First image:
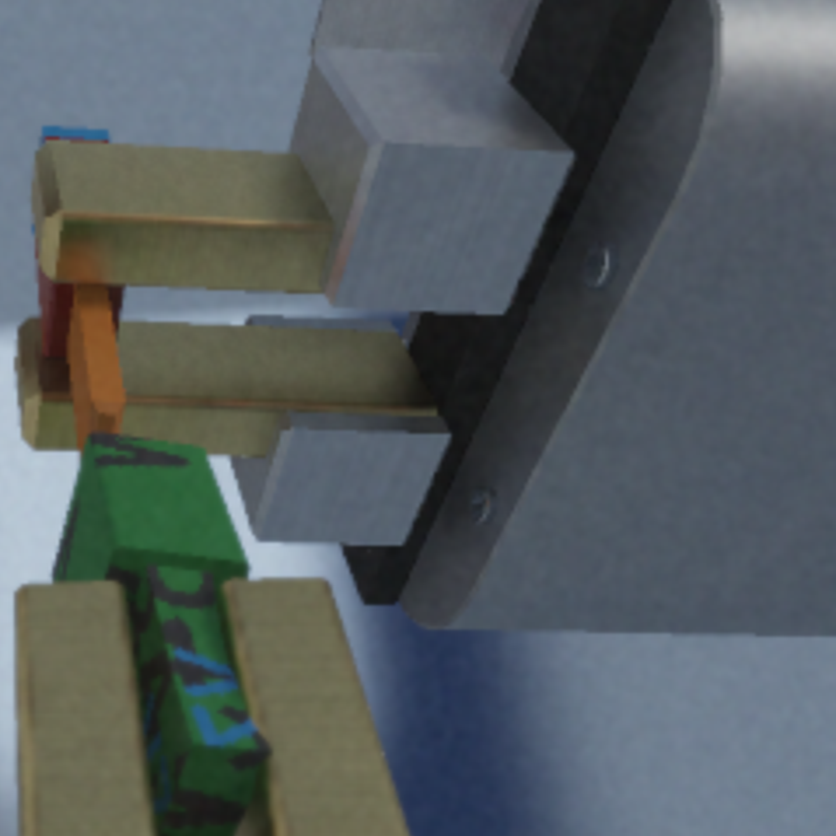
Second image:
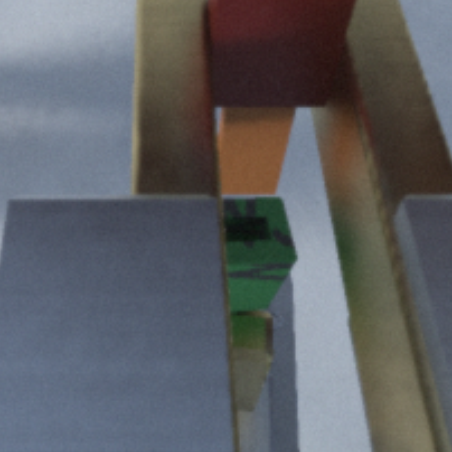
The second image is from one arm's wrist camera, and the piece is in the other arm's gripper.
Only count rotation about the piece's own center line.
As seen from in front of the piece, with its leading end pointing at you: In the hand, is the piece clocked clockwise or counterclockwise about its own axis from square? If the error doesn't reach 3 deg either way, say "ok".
Counterclockwise
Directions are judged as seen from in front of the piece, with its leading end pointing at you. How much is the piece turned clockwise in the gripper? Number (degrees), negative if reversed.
-11
